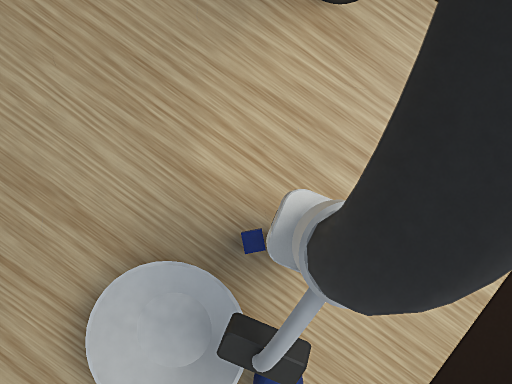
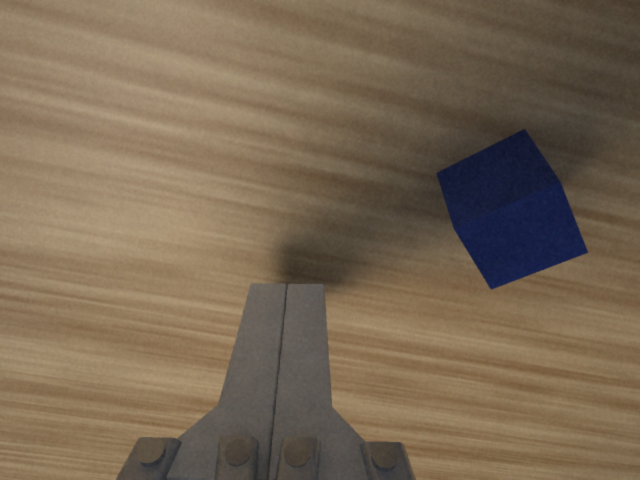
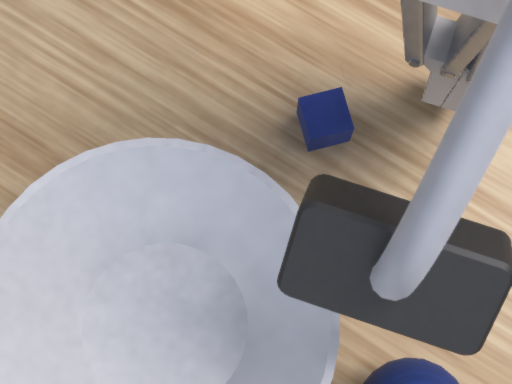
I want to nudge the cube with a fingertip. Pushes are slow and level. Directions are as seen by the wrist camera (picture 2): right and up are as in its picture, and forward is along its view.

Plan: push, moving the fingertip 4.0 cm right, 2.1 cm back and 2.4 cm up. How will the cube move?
It slides, and turns clockwise by about 35° (seen from above).

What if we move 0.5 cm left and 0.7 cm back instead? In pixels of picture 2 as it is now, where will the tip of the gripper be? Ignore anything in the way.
(268, 313)
